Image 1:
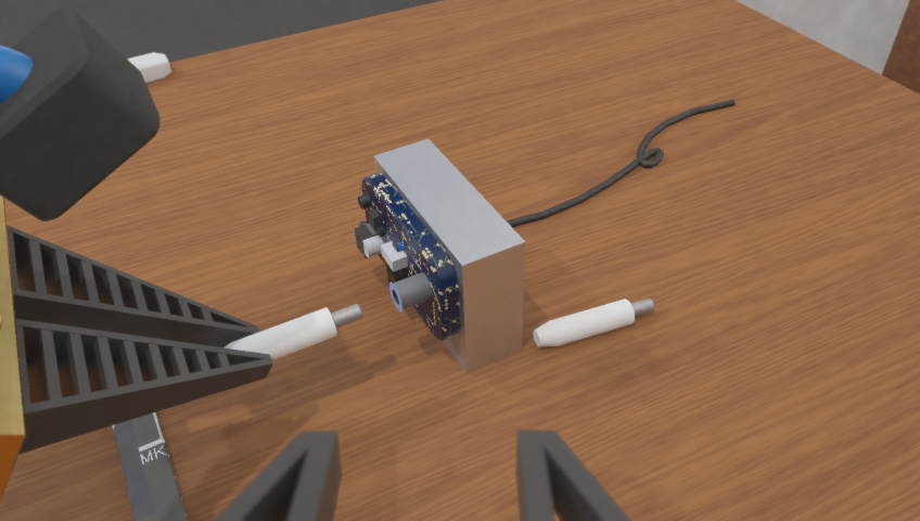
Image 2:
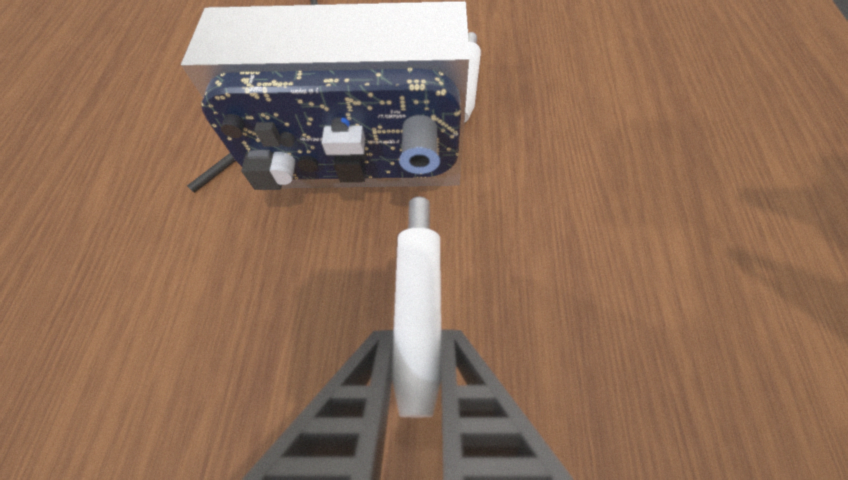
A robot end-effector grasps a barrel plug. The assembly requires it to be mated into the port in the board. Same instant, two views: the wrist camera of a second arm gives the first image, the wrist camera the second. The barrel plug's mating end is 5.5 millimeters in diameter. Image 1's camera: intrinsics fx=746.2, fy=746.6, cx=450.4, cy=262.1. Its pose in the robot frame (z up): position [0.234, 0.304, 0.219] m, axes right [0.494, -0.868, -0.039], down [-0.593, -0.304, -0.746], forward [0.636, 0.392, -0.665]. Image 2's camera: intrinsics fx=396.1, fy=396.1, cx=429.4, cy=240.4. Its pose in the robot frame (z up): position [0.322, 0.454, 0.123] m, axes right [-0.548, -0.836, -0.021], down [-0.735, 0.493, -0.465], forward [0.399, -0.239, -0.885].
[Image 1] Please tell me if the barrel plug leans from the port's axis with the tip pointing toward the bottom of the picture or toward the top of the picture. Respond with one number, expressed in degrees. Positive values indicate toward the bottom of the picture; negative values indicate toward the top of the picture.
0
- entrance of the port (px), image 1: (395, 297)
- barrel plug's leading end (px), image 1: (361, 310)
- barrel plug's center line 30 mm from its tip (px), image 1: (277, 341)
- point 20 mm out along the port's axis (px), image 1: (342, 317)
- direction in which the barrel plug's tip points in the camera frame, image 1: [0.89, -0.33, 0.32]
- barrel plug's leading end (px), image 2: (419, 200)
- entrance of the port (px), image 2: (419, 161)
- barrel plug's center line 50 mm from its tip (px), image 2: (416, 410)
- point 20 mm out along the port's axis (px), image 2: (418, 224)
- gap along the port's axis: 13.1 mm
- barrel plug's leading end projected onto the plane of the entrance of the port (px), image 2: (419, 160)
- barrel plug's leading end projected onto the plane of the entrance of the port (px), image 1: (396, 297)
